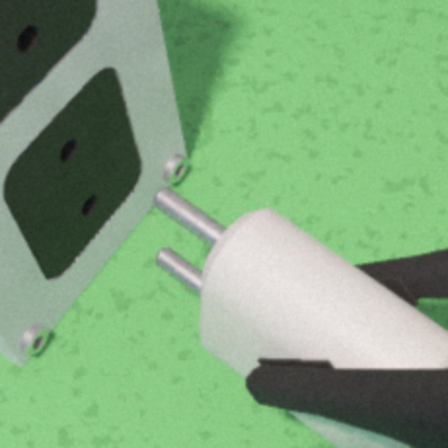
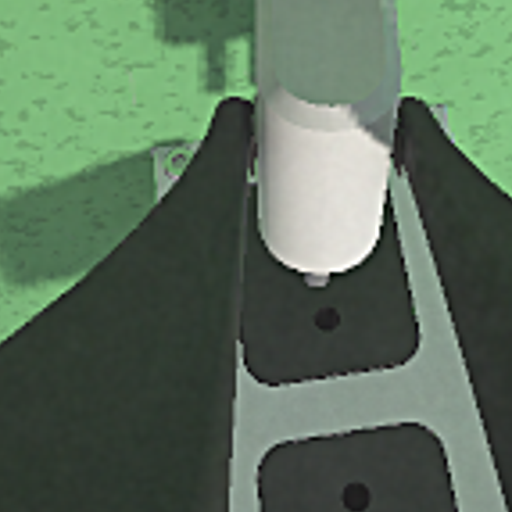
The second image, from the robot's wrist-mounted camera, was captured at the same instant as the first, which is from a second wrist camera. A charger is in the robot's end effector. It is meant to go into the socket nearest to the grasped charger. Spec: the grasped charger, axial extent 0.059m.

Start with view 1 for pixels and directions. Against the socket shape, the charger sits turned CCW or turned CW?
CW
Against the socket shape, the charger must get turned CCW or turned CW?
CCW
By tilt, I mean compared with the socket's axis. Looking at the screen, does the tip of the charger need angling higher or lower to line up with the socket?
Lower
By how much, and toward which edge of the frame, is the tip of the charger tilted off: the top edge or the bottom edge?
5° toward the top edge
